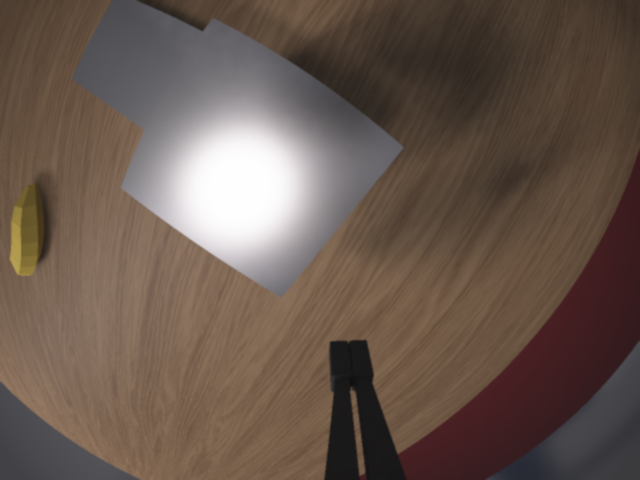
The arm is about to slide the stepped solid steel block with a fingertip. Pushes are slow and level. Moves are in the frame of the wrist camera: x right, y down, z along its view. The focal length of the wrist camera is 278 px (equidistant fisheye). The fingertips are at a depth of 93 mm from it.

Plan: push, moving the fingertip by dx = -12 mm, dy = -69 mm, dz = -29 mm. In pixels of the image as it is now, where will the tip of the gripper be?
(311, 117)

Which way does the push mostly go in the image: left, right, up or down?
up

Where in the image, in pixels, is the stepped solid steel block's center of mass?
(224, 118)

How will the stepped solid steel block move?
It slides, and turns counterclockwise by about 15° (seen from above).

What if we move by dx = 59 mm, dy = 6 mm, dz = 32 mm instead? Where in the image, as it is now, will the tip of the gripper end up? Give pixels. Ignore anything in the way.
(455, 327)

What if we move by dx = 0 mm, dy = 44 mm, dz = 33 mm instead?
(339, 400)

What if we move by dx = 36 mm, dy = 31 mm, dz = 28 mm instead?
(413, 379)

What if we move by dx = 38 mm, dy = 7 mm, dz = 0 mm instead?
(443, 357)
